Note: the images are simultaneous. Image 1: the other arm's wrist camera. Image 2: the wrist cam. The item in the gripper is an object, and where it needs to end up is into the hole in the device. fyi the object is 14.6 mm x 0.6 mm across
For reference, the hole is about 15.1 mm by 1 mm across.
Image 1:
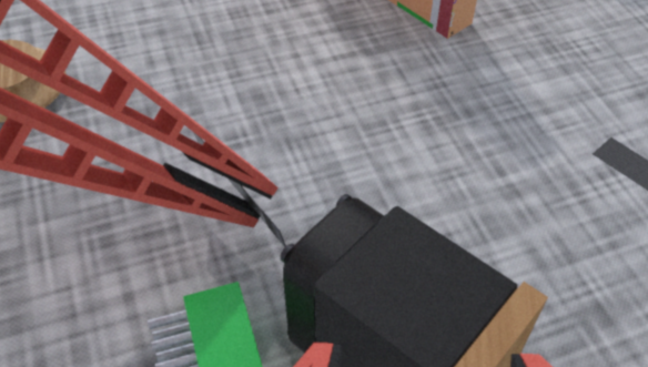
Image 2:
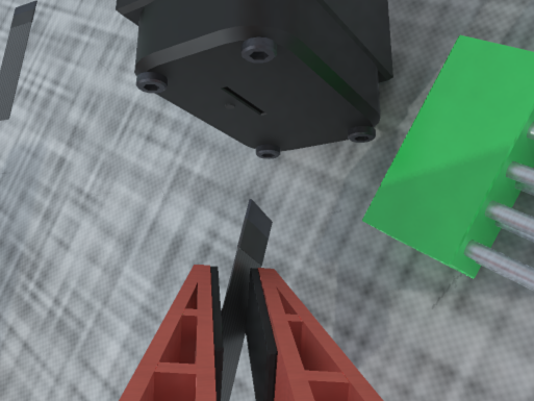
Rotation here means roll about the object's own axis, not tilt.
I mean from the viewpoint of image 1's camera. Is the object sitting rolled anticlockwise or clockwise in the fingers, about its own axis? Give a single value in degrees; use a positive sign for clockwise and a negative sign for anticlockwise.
24

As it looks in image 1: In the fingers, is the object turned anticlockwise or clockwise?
Clockwise

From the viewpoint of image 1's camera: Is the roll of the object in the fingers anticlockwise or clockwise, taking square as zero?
Clockwise
